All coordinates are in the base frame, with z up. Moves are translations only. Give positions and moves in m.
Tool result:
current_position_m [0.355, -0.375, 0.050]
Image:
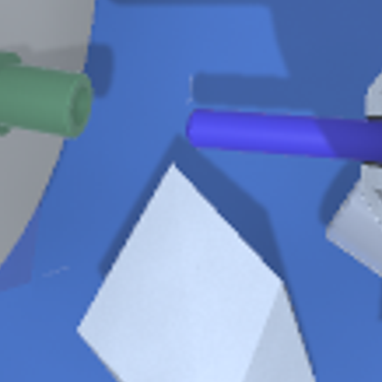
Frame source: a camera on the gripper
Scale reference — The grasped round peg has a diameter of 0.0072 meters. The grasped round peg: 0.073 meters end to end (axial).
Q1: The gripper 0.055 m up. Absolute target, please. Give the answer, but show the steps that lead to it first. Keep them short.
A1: Now at [0.355, -0.375, 0.050]
Move by [0.000, 0.000, 0.055]
x: 0.355 + 0.000 = 0.355
y: -0.375 + 0.000 = -0.375
z: 0.050 + 0.055 = 0.105
Final answer: [0.355, -0.375, 0.105]
